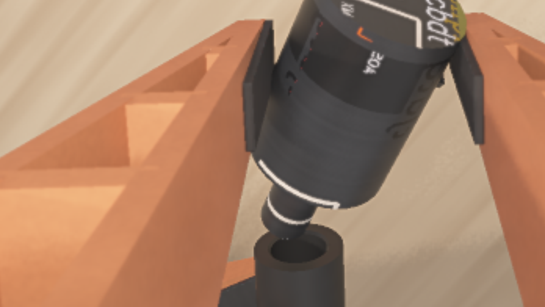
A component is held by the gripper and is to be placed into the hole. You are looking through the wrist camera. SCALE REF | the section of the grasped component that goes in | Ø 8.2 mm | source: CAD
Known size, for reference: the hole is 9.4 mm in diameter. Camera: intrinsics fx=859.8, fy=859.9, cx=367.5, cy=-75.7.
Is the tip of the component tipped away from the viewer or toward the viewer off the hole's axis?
away

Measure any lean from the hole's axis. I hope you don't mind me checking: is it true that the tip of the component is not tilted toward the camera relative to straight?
Yes

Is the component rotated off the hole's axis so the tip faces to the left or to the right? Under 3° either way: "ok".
left

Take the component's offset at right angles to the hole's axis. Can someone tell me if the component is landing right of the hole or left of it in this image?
It's landing left of it.

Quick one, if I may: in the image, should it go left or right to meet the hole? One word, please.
right
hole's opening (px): (298, 246)
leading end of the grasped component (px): (283, 219)
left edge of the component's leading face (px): (261, 215)
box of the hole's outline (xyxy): [270, 231, 326, 261]
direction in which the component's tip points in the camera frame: [-0.37, 0.82, 0.43]
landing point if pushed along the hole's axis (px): (284, 246)
